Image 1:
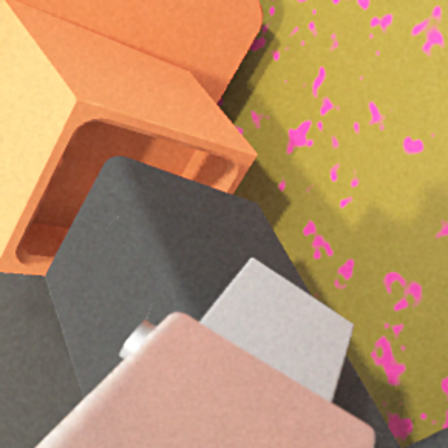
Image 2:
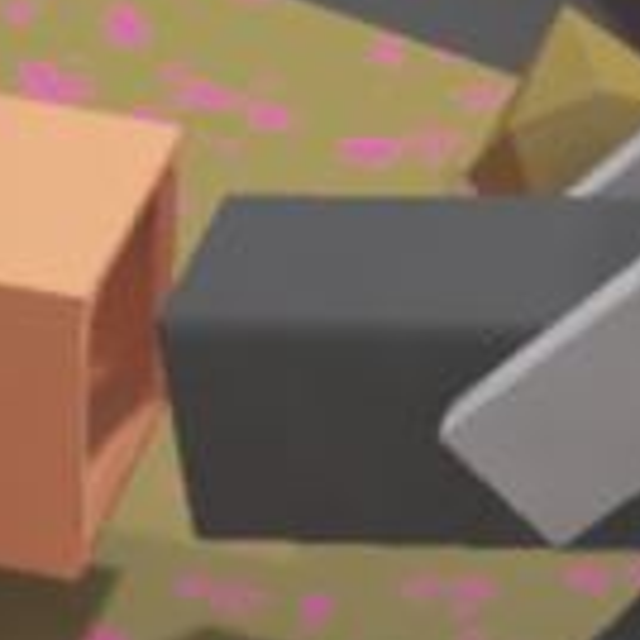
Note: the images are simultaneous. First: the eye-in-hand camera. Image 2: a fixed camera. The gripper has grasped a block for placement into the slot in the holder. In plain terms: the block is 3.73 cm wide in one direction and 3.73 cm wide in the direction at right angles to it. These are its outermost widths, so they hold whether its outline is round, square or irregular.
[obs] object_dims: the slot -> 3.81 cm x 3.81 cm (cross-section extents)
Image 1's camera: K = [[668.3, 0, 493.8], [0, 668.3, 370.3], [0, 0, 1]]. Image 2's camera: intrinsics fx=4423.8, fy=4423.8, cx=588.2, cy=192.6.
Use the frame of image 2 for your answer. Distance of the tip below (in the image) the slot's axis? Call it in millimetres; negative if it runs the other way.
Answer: 0.0
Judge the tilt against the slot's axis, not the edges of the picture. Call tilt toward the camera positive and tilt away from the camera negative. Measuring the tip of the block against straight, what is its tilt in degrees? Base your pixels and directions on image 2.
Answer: -7°
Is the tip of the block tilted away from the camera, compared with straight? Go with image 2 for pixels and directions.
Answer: Yes
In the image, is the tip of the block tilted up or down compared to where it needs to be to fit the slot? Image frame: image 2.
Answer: down
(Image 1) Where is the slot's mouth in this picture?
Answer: x=135, y=209
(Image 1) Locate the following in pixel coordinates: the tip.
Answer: x=158, y=241
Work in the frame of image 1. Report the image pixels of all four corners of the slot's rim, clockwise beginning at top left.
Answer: x=89, y=122, x=236, y=164, x=169, y=274, x=20, y=259
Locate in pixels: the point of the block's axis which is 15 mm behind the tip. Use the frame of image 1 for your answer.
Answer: x=177, y=283
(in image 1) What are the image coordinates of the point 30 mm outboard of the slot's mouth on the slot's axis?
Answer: x=195, y=294
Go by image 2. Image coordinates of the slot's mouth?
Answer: x=130, y=351
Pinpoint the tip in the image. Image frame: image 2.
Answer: x=210, y=365
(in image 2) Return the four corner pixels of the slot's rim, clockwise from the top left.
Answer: x=172, y=169, x=163, y=390, x=88, y=536, x=94, y=308
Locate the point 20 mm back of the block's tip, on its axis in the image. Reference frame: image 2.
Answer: x=346, y=368
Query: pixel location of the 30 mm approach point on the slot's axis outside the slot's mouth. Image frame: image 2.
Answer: x=336, y=388
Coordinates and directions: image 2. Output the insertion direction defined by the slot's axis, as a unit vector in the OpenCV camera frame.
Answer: [-0.98, -0.17, 0.13]
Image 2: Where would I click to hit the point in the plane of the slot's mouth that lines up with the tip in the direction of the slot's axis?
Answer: x=130, y=351
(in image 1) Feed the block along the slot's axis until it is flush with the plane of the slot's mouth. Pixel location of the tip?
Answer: x=135, y=209
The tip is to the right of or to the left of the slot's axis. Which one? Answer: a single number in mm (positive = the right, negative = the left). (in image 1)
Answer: 0.0
